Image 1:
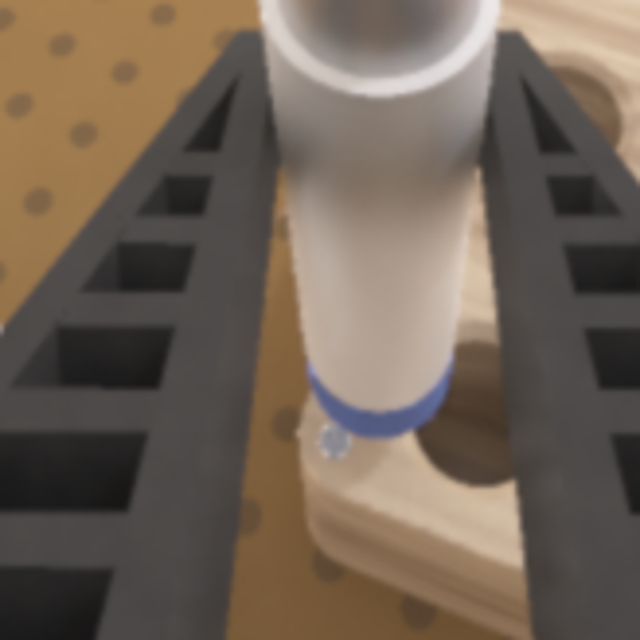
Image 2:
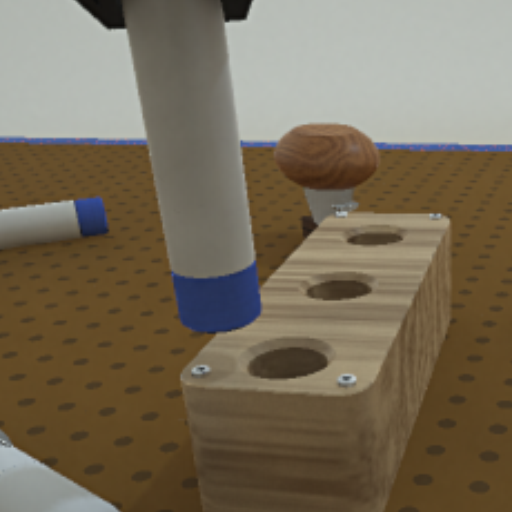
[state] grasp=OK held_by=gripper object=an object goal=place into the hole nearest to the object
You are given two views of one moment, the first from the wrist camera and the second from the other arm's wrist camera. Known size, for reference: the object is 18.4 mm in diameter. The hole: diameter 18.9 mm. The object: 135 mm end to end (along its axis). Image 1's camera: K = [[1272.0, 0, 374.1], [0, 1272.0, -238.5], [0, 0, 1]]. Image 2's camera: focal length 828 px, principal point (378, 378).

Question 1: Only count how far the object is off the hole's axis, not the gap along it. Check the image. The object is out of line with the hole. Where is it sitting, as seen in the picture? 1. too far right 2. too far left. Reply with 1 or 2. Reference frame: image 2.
2
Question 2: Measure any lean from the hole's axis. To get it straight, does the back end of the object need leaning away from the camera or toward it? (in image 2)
Away from the camera
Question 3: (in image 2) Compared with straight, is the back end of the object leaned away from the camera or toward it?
Toward the camera
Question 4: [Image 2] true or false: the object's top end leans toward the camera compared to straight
true
